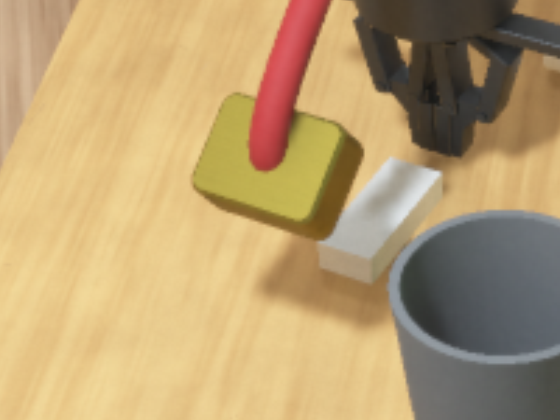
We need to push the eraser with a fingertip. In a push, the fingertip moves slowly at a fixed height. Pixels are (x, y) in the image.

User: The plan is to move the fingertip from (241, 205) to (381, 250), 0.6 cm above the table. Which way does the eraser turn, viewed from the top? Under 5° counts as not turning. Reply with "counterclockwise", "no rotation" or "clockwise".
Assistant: counterclockwise
